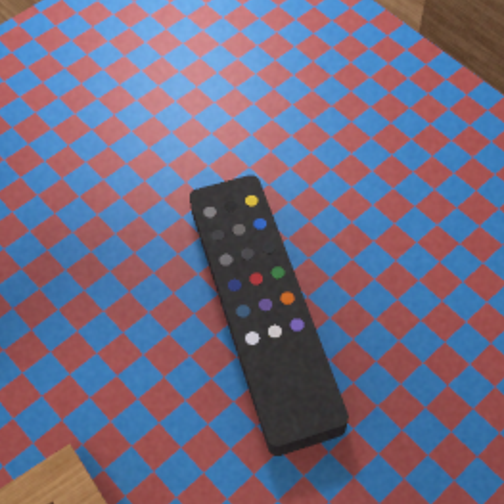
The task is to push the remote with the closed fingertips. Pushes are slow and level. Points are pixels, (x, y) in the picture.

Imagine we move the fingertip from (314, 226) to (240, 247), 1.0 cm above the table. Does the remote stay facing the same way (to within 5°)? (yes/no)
no
